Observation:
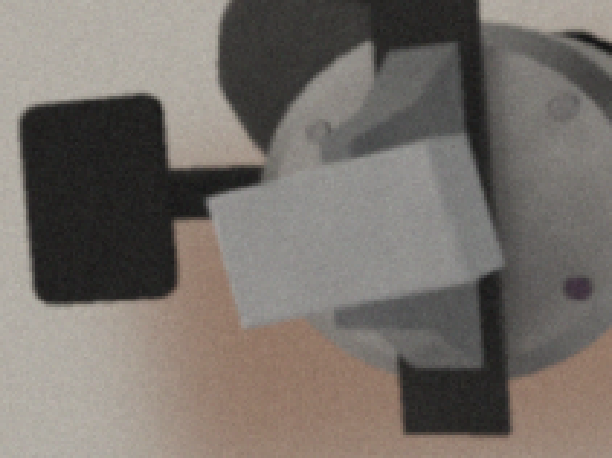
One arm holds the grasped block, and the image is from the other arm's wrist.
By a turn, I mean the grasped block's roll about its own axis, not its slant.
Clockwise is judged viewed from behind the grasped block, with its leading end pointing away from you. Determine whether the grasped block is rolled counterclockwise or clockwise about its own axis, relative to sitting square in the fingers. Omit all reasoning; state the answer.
Clockwise
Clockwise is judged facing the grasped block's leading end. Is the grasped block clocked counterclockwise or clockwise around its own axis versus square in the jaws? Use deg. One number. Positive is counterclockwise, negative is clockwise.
10.8
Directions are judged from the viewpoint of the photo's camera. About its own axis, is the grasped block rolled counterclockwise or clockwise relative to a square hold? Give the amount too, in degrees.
10.8° counterclockwise
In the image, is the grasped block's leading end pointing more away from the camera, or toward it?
Toward
